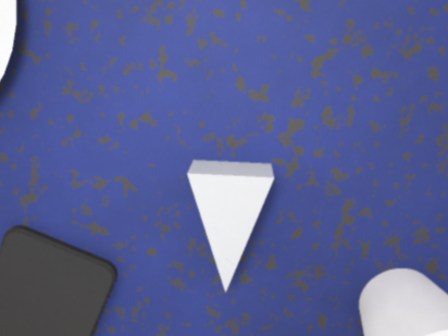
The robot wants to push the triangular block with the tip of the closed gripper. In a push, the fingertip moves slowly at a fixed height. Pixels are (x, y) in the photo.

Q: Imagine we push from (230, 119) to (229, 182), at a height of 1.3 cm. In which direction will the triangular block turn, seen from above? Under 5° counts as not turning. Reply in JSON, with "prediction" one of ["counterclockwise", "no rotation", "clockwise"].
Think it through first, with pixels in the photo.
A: In the photo, it goes mostly down.
The center of mass is at (229, 208).
The push's line passes through the center of mass.
Pushing down, through the center of mass, slides it with almost no turn.
Answer: {"prediction": "no rotation"}
